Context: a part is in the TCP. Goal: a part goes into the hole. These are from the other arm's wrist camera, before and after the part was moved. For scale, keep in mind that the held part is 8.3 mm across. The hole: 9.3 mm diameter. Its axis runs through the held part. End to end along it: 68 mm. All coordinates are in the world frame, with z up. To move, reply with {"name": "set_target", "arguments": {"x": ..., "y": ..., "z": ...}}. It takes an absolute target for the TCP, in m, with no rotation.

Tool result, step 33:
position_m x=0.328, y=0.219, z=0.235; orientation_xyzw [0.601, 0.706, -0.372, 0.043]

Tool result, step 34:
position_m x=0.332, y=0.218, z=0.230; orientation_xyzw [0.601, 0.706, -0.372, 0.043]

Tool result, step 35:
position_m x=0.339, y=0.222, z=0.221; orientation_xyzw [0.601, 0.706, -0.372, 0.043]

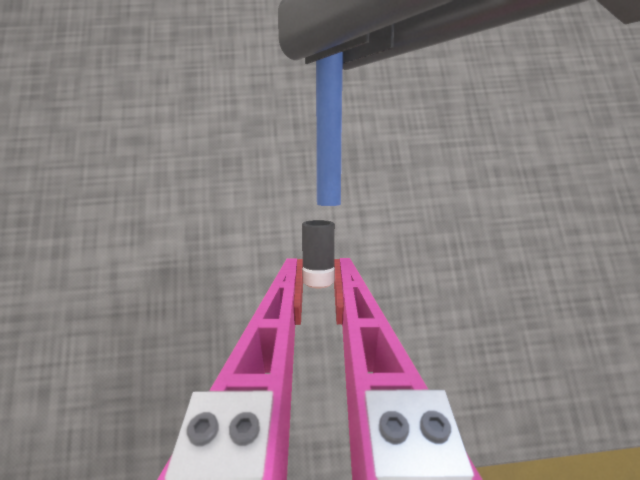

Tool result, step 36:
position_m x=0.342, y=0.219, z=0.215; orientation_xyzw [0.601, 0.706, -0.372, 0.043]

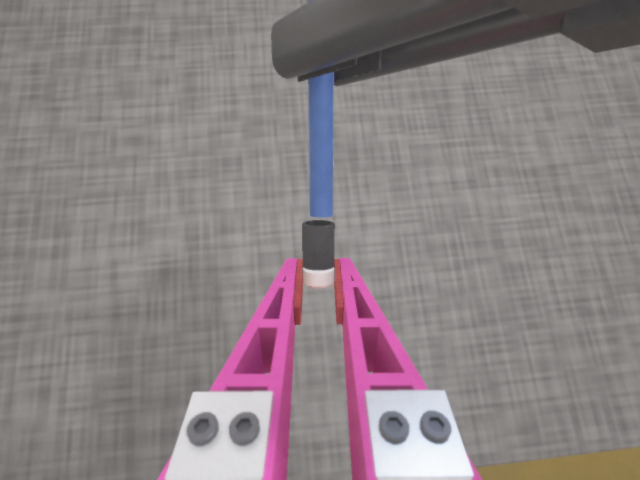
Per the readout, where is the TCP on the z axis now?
0.215
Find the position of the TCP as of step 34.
x=0.332, y=0.218, z=0.230
